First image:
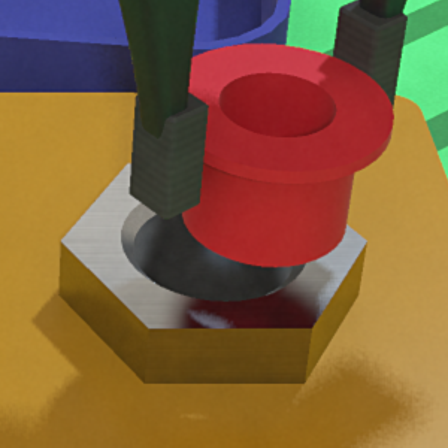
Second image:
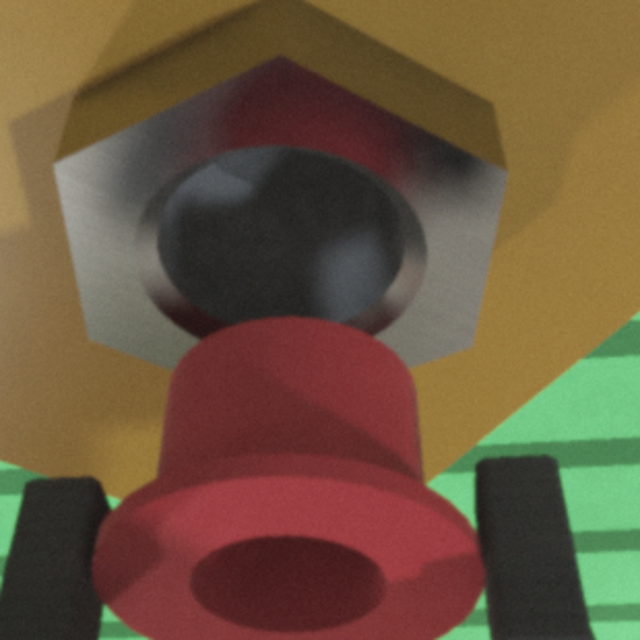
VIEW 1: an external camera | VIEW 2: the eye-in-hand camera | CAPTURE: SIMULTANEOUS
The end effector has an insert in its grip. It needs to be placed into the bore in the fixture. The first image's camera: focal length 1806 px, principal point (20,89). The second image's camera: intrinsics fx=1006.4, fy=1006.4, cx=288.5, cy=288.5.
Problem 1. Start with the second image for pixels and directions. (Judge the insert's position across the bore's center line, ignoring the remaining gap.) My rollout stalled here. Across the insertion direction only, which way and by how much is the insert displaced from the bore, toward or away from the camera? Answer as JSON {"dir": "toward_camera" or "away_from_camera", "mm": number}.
{"dir": "away_from_camera", "mm": 8.8}
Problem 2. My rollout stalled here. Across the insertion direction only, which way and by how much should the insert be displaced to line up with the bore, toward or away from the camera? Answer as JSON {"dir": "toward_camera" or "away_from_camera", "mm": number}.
{"dir": "toward_camera", "mm": 8.8}
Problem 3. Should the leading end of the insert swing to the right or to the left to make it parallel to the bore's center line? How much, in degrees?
0°
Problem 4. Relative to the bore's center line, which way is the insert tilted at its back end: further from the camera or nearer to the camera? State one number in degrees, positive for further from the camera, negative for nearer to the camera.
0
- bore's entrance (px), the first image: (214,241)
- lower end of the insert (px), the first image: (263,215)
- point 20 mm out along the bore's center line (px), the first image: (225,132)
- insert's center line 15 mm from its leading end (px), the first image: (274,130)
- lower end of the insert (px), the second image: (292,401)
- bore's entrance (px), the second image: (280,263)
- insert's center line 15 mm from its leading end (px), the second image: (289,539)
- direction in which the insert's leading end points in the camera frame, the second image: [0.02, -0.71, 0.70]
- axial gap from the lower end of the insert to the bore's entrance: 10.1 mm
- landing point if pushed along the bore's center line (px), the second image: (293,324)
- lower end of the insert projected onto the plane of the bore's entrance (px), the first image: (257,269)
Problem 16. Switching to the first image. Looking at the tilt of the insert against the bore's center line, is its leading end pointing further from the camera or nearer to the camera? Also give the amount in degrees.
0°
